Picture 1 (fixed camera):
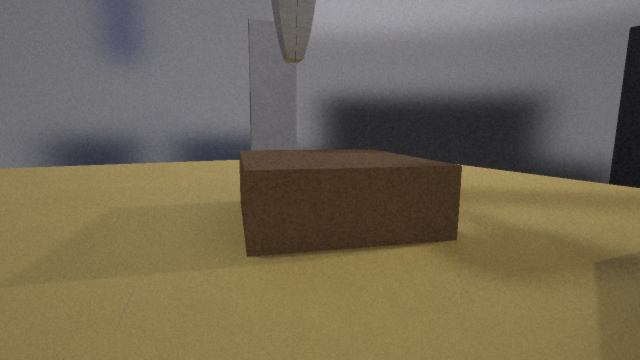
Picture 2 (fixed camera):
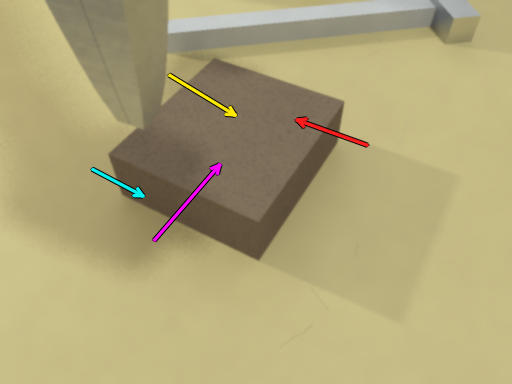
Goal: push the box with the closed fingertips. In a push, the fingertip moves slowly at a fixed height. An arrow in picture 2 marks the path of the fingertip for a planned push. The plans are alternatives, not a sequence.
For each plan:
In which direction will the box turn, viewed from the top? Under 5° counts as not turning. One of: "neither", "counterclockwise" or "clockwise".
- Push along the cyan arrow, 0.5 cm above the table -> counterclockwise
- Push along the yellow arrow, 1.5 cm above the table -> clockwise
